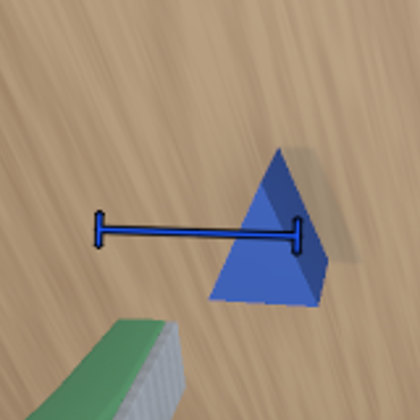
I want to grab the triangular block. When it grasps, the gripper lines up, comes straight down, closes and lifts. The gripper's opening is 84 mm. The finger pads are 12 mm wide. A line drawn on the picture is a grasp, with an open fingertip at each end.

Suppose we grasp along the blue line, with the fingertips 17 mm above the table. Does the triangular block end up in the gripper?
No.
